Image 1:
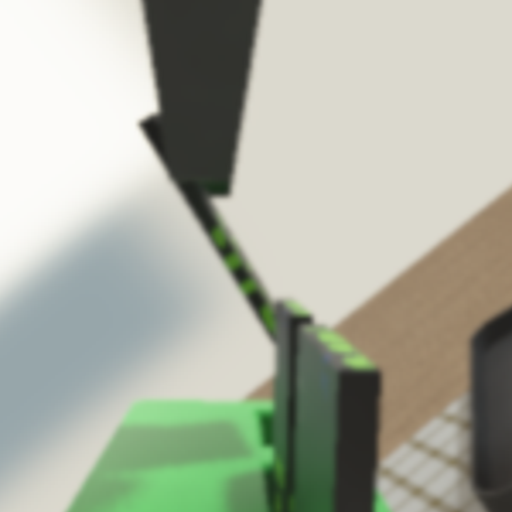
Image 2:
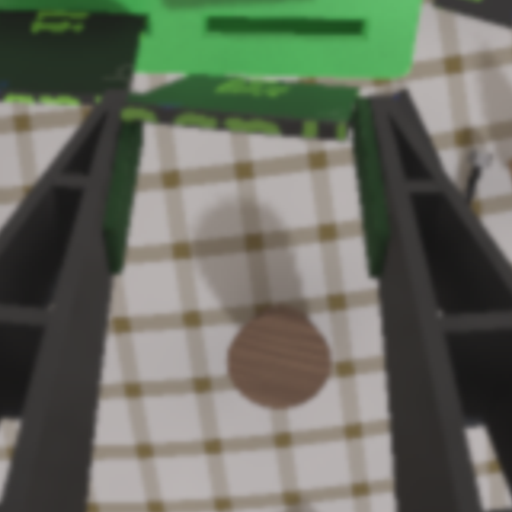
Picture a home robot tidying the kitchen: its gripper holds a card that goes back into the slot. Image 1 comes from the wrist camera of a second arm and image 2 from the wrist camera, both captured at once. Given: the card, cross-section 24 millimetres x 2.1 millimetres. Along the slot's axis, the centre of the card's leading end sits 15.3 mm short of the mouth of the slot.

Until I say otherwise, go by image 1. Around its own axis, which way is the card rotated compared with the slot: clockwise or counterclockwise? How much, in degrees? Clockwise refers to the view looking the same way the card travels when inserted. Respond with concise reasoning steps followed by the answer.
Across its leading end, its midline runs from [265, 322] to [278, 314]
Matched to the slot, that would run from [265, 322] to [278, 314]
So it's rolled about 0°
Final answer: 0°

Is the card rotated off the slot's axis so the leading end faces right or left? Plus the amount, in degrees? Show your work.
Leading end at [271, 318]
30 mm back along its center line: [154, 129]
If it were straight, that would be at [274, 99]
The difference has a component of 116.3 px left
At about 7.6 px/mm, that's 116.3 / 7.6 = 15.3 mm
Its rear end leans asin(15.3 / 30) = 31° that way, so its leading end points right
Final answer: right, 31°

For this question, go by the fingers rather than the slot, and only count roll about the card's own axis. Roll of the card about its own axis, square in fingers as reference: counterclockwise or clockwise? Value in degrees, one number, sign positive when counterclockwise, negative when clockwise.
-3

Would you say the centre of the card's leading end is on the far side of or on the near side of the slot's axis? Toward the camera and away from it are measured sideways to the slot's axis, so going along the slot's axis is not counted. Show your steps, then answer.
Image 1: leading end at [271, 318], slot at [272, 426]
Image 2: leading end at [274, 87], slot at [285, 28]
Let g be the gap along the axis, d the offset away from image 1's camera, and s the offset to the right in image 1
s ≈ -0.3 mm
In image 1 it looks 14.6 mm out along the axis: 0.98 g + 0.2 d = 14.6
In image 2 it looks -1.9 mm across the axis (right is positive): 0.99 d - 0.13 s = -1.9
Solving: g = 15.3 mm, d = -2.0 mm
Final answer: near side

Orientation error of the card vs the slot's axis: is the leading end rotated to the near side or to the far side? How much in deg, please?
far side, 13°

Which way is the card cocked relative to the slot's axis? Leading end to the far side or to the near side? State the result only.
far side

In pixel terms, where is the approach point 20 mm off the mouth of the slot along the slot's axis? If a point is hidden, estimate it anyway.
[274, 283]

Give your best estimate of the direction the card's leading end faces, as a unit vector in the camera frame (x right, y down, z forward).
[0.51, 0.78, 0.36]

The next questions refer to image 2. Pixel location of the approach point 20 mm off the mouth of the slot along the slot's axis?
[289, 111]

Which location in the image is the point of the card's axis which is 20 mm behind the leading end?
[250, 106]

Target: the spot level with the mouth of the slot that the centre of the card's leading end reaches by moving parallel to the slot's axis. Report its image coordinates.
[273, 26]

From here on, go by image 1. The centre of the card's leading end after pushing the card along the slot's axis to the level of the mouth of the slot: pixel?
[270, 428]
